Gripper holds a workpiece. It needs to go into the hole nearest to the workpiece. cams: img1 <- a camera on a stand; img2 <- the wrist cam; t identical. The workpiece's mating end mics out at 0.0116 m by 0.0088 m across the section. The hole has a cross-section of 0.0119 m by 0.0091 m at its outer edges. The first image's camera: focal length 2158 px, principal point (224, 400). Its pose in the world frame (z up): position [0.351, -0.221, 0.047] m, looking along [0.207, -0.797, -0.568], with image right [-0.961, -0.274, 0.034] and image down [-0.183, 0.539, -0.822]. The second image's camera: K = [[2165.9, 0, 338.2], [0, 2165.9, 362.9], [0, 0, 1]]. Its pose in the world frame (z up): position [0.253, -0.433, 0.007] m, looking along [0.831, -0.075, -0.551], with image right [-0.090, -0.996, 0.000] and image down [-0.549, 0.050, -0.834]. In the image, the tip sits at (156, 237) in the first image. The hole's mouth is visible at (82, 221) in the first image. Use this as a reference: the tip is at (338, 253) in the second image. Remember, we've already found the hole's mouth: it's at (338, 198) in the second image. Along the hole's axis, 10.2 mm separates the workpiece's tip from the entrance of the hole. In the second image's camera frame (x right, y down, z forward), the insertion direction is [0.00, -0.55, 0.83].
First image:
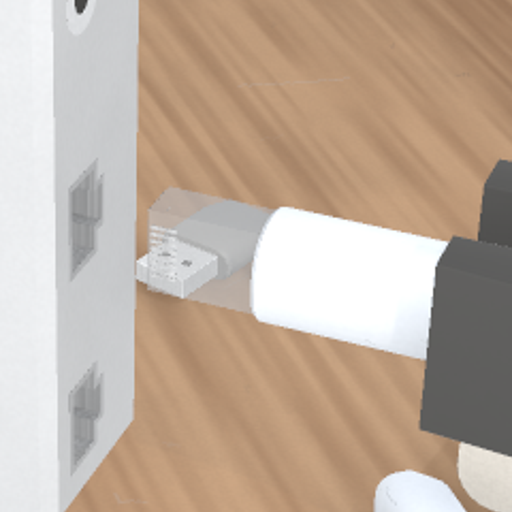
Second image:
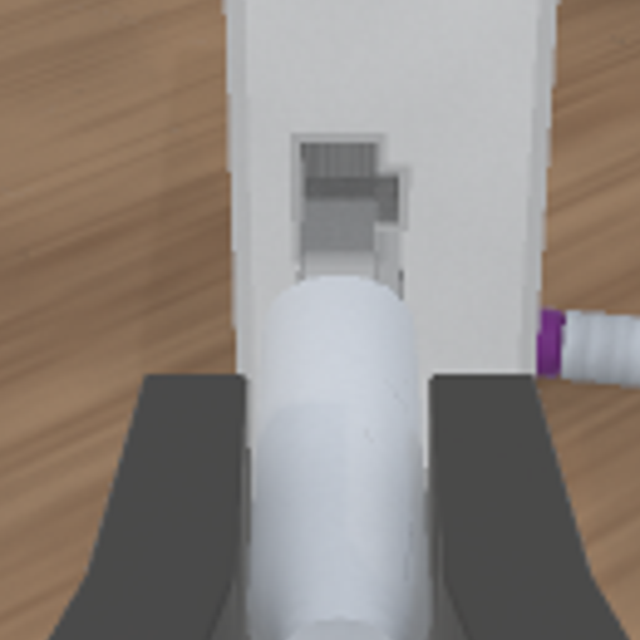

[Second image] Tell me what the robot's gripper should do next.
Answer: It's lined up and straight, so slide it straight in.
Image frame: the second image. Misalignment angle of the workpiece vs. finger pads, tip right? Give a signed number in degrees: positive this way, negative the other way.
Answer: 0
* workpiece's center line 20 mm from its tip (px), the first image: (305, 271)
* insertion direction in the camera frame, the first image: [-0.93, -0.23, 0.28]
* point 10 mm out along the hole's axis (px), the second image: (338, 252)
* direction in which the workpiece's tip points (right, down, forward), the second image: [0.00, -0.55, 0.83]
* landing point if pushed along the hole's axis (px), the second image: (338, 198)
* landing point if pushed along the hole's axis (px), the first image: (82, 221)
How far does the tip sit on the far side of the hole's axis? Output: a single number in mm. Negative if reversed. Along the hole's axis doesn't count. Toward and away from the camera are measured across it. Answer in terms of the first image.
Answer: 0.0
